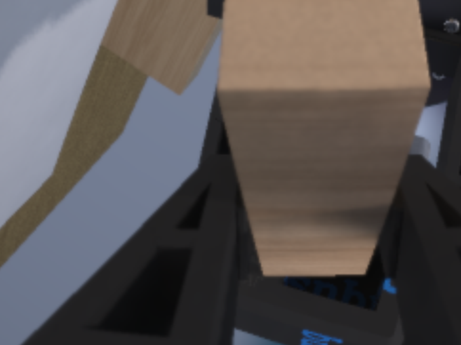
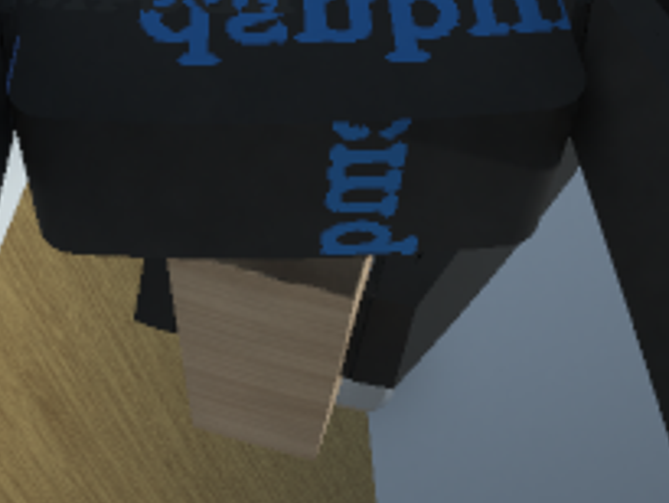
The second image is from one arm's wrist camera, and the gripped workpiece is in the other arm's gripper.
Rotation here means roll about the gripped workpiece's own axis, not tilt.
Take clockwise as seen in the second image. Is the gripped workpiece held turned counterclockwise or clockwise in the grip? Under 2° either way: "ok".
ok

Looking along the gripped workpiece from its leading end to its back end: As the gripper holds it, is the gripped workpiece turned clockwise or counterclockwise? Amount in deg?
0°

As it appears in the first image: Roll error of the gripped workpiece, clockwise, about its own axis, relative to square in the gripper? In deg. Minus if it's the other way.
0
